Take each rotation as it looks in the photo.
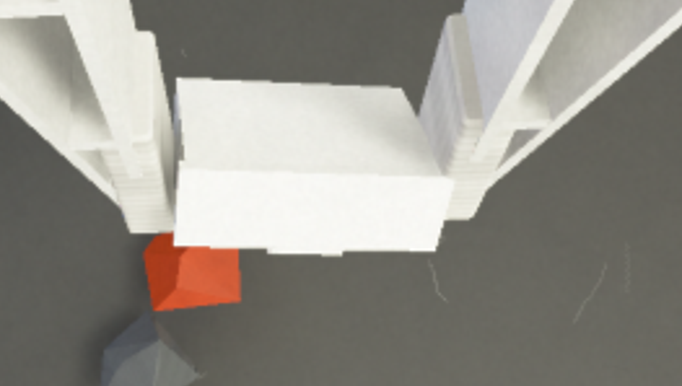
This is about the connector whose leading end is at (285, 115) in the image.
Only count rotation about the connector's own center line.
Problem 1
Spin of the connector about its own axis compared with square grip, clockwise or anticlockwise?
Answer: clockwise
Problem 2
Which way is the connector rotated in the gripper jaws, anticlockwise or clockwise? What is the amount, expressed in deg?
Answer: clockwise, 9°
